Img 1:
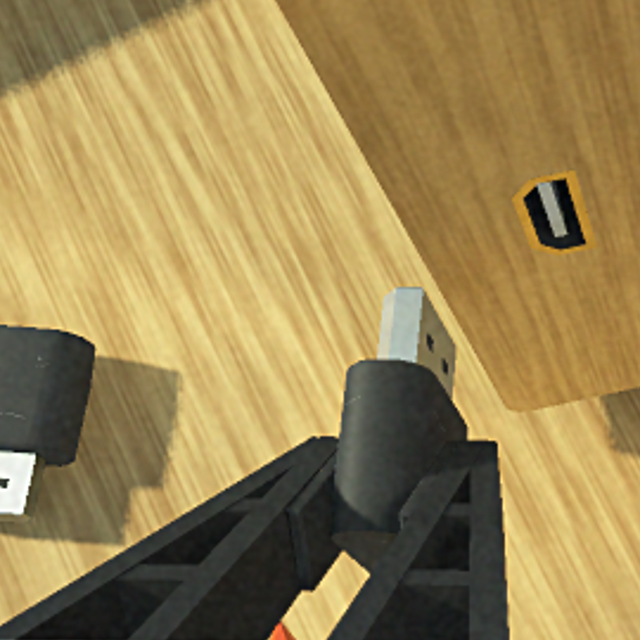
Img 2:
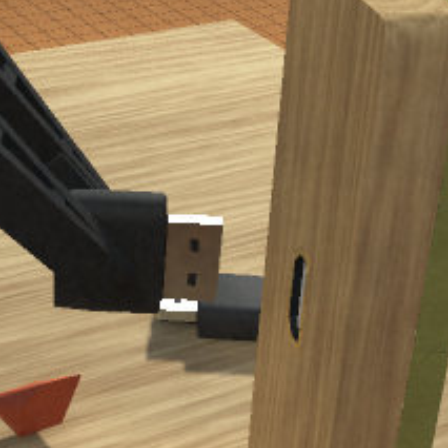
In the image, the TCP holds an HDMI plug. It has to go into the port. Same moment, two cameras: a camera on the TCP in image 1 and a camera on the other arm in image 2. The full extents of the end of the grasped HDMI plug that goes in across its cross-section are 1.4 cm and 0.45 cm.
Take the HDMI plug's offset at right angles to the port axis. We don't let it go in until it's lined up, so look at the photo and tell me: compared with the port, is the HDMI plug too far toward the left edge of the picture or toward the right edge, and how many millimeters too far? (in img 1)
Toward the left edge, 16 mm

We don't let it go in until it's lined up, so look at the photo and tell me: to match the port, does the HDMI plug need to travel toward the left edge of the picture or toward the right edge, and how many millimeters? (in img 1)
Toward the right edge, 16 mm

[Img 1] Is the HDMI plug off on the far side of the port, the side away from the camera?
Yes

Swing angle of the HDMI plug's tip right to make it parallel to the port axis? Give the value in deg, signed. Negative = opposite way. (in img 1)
-15

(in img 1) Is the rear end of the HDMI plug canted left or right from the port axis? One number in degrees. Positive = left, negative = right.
15

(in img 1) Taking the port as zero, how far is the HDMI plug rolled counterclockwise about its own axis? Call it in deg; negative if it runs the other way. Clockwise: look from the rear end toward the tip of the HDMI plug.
0

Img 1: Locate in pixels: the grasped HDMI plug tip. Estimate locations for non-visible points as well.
[419, 316]

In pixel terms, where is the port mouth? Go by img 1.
[554, 217]

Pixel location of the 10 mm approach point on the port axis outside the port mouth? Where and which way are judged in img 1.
[573, 302]

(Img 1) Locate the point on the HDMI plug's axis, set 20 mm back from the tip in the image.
[401, 499]

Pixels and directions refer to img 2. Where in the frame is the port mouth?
[297, 296]

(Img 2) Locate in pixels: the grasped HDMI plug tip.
[219, 257]

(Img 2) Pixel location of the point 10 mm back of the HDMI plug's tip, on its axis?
[157, 254]

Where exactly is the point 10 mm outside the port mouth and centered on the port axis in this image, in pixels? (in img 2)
[234, 303]

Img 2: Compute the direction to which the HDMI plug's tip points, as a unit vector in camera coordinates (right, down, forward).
[1.00, 0.05, 0.01]

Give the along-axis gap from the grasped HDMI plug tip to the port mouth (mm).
8 mm

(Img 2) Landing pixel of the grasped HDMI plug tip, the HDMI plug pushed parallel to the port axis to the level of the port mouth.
[263, 252]

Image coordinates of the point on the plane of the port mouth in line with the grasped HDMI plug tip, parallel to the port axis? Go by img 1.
[406, 252]
